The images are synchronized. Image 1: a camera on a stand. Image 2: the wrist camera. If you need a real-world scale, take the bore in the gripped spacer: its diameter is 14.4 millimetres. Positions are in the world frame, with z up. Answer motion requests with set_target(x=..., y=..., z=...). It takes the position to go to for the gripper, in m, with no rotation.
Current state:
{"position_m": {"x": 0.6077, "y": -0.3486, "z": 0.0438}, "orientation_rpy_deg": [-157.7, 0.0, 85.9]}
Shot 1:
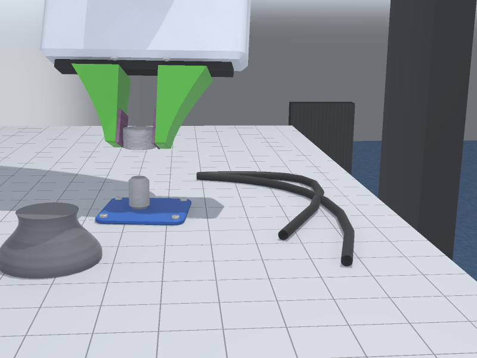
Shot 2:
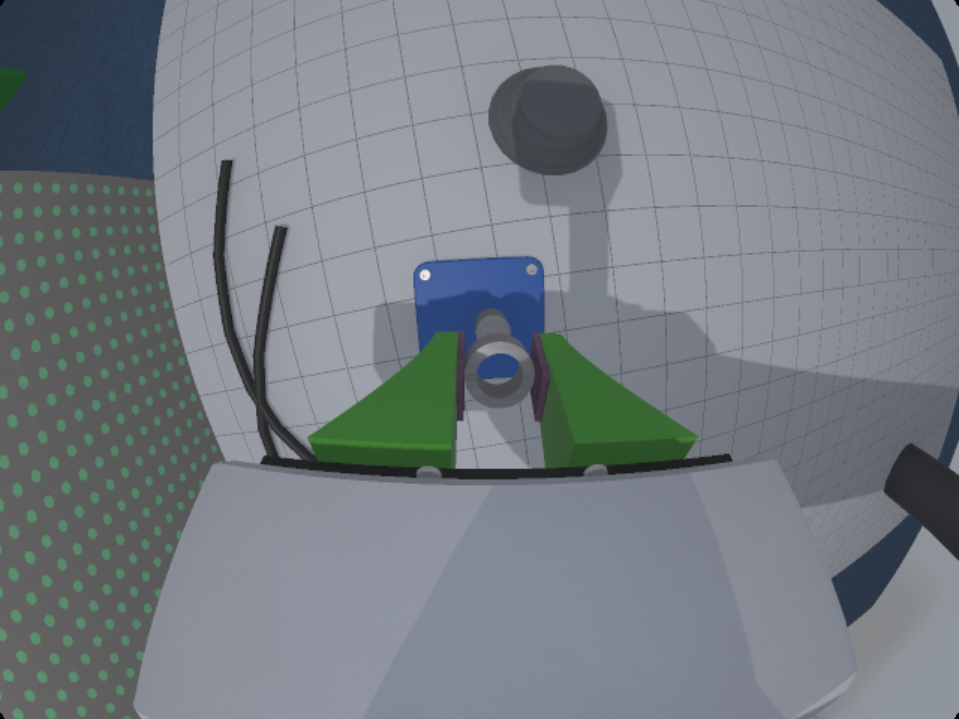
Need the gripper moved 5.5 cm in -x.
set_target(x=0.5527, y=-0.3486, z=0.0438)
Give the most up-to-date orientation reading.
[-157.7, 0.0, 85.9]
